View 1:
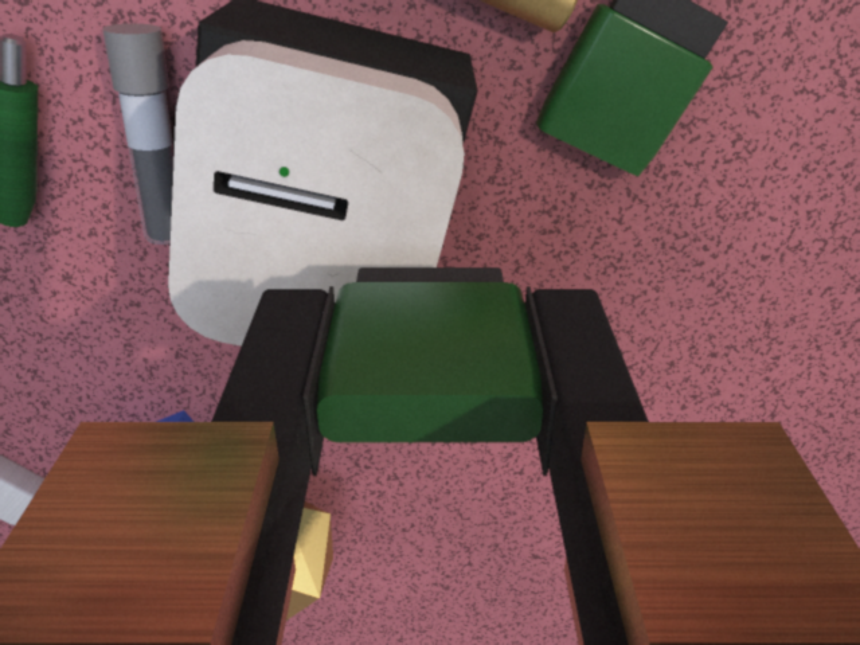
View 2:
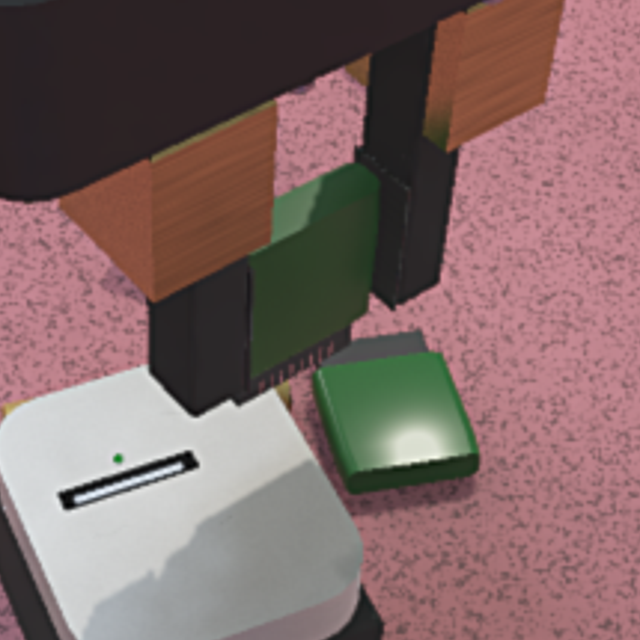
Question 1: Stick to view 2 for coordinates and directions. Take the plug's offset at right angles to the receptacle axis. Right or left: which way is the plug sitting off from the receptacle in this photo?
right

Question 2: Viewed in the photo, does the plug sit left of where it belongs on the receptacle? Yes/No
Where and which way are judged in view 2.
No

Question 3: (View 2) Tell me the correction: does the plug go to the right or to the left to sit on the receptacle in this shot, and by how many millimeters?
To the left, 27.8 millimeters

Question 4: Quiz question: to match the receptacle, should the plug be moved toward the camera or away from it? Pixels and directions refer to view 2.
Toward it

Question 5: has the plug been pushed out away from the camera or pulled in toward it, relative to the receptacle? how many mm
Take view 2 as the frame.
pushed out away from the camera, 11.1 mm

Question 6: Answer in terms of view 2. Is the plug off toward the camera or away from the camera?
away from the camera

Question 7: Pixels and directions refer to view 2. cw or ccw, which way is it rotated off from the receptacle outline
ccw

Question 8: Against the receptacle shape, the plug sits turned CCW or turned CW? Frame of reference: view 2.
CCW
